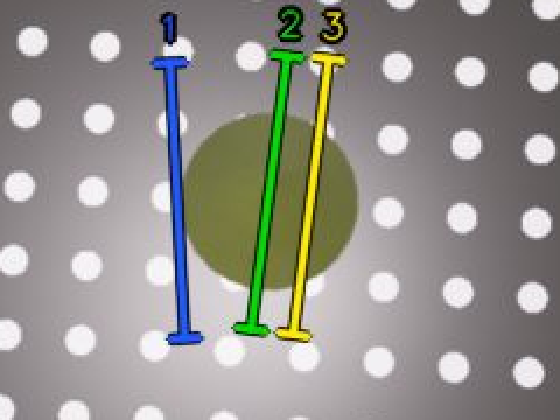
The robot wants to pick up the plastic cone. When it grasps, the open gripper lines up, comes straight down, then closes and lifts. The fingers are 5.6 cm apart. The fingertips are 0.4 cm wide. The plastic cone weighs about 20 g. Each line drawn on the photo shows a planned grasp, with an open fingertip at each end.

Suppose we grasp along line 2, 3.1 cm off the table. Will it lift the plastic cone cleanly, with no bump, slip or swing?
Yes
